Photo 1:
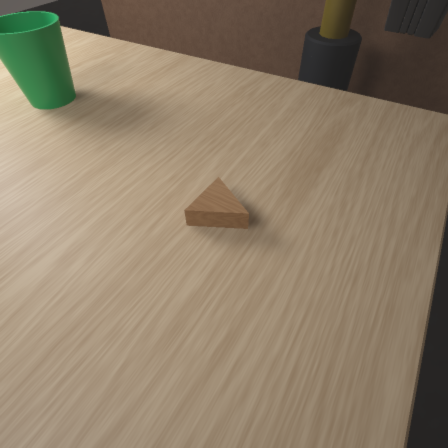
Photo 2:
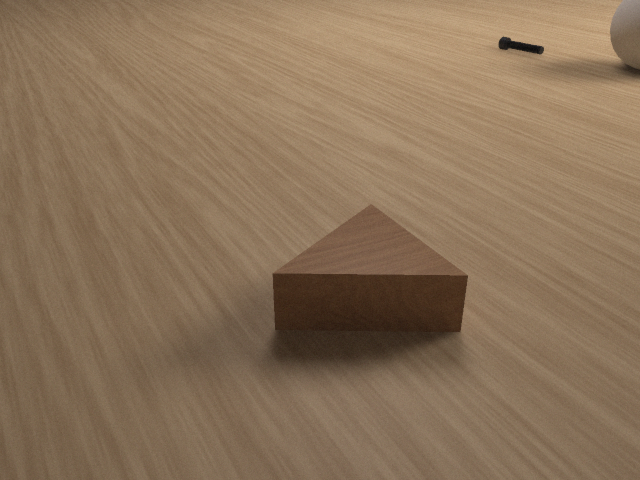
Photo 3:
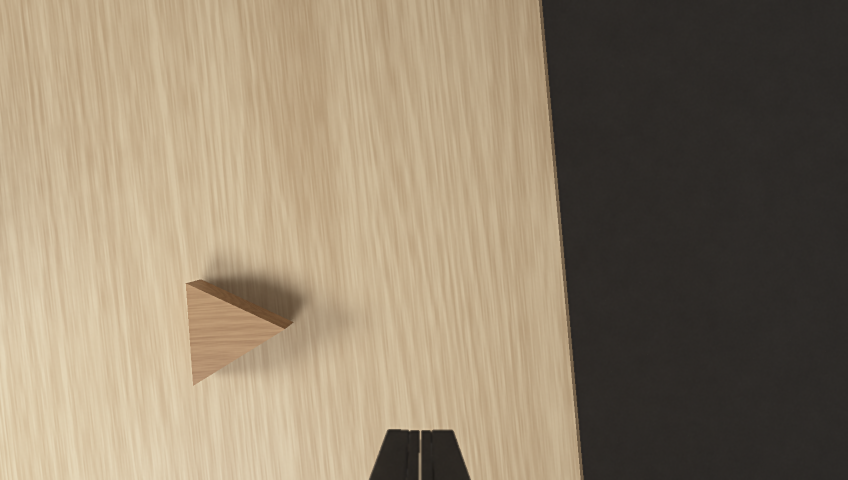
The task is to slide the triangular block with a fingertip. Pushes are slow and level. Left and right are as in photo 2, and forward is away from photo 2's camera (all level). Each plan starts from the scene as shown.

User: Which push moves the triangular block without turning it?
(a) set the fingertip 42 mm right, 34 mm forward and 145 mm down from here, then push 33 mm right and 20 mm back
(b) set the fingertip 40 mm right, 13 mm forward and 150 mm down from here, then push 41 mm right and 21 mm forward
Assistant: (b)

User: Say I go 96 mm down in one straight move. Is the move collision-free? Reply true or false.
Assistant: true

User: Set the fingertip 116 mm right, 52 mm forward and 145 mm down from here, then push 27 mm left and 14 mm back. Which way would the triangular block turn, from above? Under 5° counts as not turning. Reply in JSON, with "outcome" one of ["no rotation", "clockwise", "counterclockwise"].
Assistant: {"outcome": "no rotation"}
